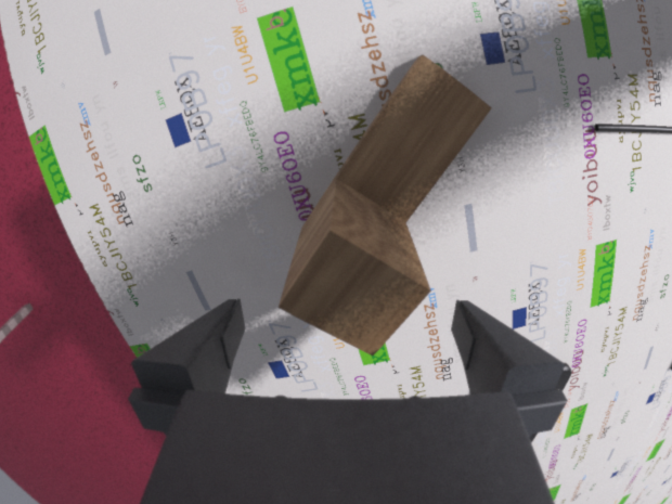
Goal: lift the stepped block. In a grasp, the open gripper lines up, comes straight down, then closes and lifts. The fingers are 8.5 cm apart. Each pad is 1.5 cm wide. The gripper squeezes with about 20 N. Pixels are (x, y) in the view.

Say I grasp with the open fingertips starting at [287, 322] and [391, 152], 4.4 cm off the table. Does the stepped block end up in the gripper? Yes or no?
Yes
